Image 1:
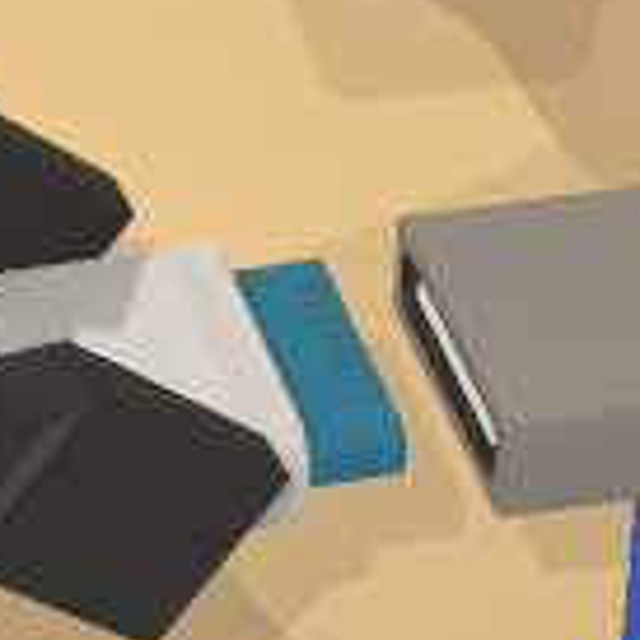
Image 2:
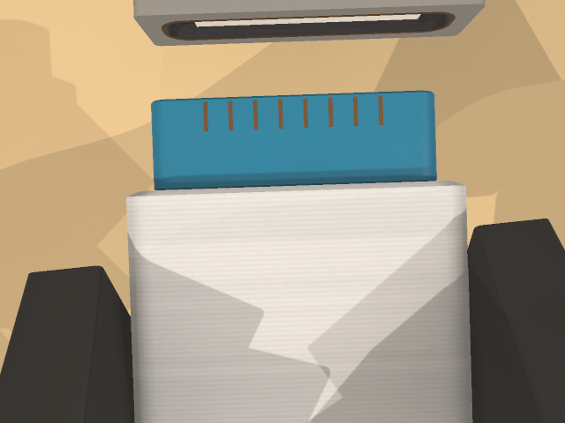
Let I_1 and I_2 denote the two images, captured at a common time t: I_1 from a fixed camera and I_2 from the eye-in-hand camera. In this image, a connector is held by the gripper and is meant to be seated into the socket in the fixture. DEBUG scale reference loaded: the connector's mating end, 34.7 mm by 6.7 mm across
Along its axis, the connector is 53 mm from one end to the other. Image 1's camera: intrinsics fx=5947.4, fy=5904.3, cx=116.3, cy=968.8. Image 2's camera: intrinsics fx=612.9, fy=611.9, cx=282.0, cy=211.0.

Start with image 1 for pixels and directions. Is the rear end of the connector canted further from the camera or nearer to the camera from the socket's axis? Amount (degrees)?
1° further
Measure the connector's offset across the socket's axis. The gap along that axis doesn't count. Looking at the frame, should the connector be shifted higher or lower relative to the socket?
Lower
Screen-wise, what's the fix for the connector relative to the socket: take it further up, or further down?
Take it further down on the screen.
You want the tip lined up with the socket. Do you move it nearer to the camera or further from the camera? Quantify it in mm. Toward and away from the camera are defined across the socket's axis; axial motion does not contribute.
1.8 mm nearer
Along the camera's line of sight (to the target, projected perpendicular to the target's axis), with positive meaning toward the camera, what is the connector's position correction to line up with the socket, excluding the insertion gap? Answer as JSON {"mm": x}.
{"mm": 1.8}
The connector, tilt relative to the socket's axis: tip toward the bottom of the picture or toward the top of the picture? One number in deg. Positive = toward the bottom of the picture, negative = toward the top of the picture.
-1
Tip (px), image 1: (361, 363)
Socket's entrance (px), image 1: (447, 364)
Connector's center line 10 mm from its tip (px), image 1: (270, 377)
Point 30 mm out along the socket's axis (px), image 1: (174, 399)
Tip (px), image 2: (292, 99)
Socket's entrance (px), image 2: (307, 26)
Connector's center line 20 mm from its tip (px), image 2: (297, 259)
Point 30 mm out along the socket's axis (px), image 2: (315, 267)
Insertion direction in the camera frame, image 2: [-0.03, -1.00, 0.01]
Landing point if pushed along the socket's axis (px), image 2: (289, 27)
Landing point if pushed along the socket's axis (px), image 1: (441, 353)
